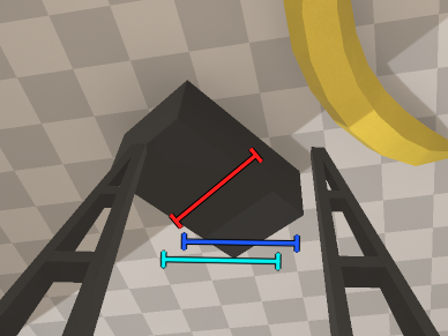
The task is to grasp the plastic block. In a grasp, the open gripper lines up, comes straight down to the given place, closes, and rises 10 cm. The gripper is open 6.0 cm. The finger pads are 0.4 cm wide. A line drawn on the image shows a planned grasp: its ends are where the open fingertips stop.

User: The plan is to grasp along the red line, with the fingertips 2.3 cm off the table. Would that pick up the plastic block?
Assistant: Yes
